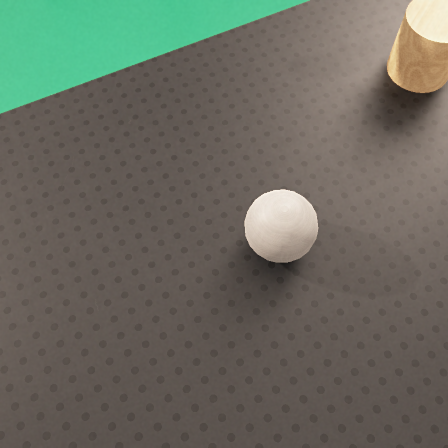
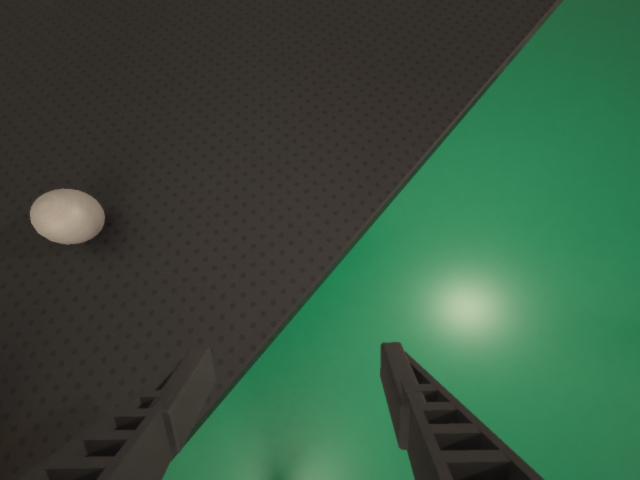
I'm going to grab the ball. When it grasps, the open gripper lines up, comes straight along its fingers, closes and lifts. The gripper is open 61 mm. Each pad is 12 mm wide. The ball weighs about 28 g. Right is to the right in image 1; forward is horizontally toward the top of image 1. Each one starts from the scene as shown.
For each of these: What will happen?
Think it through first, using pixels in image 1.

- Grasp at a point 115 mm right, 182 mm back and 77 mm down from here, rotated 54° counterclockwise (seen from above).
Open fingertips: [193, 260] and [281, 210]
Their height above the table: 33 mm
Way in: a finger hits the ball at [275, 193].
Answer: A finger hits the ball on the way in.

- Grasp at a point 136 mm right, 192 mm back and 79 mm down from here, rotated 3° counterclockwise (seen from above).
Open fingertips: [225, 235] and [326, 265]
Their height above the table: 31 mm
Way in: clear.
The fingers overlap it by 20 mm from their tips.
They meet a corner or a slope.
That's too steep for friction to hold.
Answer: It slips out as the fingers close.

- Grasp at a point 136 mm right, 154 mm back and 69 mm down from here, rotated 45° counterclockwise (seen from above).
Open fingertips: [225, 203] and [318, 168]
Their height above the table: 42 mm
Way in: clear.
Between the pads: nothing. They close 4 mm short of it.
Answer: The fingers miss it, and close on air.

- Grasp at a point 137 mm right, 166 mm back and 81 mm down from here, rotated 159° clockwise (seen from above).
Open fingertips: [223, 211] and [324, 212]
Their height above the table: 30 mm
Way in: clear.
The fingers overlap it by 19 mm from their tips.
Width at the pads: 43 mm
Once gripped, the pads press on it about 10° from head-on.
Weight: about 28 g
Center of mass: [281, 226]
The pads can hold that.
Answer: It's held firmly, and lifts cleanly.

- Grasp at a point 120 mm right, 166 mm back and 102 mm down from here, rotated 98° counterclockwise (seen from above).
Open fingertips: [233, 271] and [255, 188]
Their height above the table: 9 mm
Way in: clear.
The fingers overlap it by 8 mm from their tips.
They meet a corner or a slope.
That's too steep for friction to hold.
Answer: It slips out as the fingers close.

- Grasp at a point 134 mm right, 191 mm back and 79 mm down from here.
Open fingertips: [222, 231] and [322, 267]
Their height above the table: 31 mm
Way in: clear.
The fingers overlap it by 20 mm from their tips.
They meet a corner or a slope.
That's too steep for friction to hold.
Answer: It slips out as the fingers close.

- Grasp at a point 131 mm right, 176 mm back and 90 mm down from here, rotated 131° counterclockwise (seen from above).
Open fingertips: [246, 192] and [283, 277]
Their height above the table: 21 mm
Way in: clear.
The fingers overlap it by 16 mm from their tips.
Width at the pads: 41 mm
Once gripped, the pads press on it about 20° from head-on.
Weight: about 28 g
Center of mass: [281, 226]
The pads can hold that.
Answer: It's held firmly, and lifts cleanly.

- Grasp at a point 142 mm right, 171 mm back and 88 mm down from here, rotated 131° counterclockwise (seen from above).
Open fingertips: [262, 184] and [300, 269]
Their height above the table: 23 mm
Way in: clear.
The fingers overlap it by 22 mm from their tips.
Width at the pads: 44 mm
Once gripped, the pads press on it head-on.
Weight: about 28 g
Center of mass: [281, 226]
The pads can hold that.
Answer: It's held firmly, and lifts cleanly.
